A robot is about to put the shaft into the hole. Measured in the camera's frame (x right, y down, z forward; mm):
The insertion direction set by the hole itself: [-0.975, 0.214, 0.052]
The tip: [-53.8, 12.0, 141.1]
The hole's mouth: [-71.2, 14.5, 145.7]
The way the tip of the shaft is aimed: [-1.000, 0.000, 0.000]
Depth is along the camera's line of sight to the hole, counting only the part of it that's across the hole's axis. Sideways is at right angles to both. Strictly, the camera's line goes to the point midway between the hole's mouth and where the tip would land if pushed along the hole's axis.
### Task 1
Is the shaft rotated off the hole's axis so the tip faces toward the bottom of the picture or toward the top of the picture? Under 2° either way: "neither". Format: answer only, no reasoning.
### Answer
up
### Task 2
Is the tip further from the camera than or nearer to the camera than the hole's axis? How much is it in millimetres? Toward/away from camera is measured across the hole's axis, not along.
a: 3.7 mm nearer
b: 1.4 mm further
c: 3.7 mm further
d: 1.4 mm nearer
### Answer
a
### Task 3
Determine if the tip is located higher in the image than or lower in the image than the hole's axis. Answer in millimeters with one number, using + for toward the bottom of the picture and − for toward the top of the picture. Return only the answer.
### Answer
1.3
